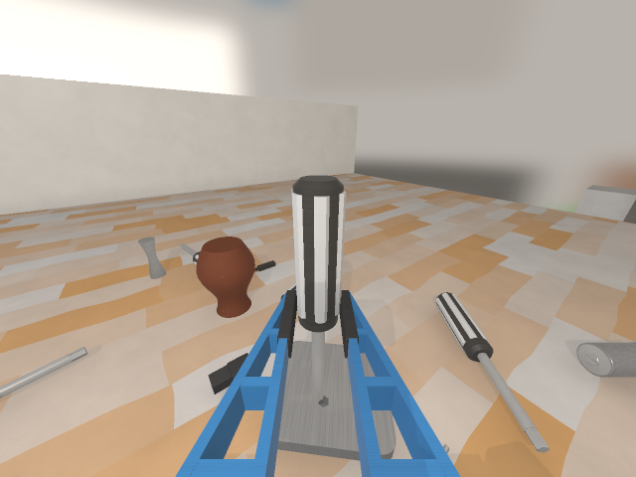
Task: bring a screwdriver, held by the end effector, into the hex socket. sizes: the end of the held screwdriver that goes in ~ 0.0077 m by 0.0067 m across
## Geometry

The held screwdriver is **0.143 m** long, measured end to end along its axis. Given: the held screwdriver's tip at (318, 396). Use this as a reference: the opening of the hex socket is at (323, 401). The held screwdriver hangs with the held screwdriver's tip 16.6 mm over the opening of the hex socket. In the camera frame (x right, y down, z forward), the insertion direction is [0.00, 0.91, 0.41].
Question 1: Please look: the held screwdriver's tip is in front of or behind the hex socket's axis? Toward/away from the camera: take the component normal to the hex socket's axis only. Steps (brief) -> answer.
Tip at (318, 396), hex socket at (323, 401)
Gap along the axis ≈ 16.6 mm
Pushed straight in, it lands at (318, 411)
Its miss has a component of 10.0 px toward the viewer
Scale that way ≈ 1.5 px/mm
Offset = 10.0 / 1.5 = 6.7 mm
Answer: in front
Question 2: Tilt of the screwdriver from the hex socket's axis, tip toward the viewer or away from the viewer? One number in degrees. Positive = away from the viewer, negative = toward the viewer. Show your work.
Tip at (318, 396)
50 mm back along its center line: (318, 341)
If it were straight, that would be at (318, 341)
The difference has a component of 0.0 px away from the viewer
At about 1.41 px/mm, that's 0.0 / 1.41 = 0.0 mm
Its top leans asin(0.0 / 50) = 0° that way
Answer: 0
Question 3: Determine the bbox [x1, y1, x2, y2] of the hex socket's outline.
[318, 395, 328, 407]
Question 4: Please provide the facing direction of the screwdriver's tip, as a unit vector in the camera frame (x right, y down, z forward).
[0.00, 0.91, 0.41]
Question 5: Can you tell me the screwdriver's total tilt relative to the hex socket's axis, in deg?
0 degrees
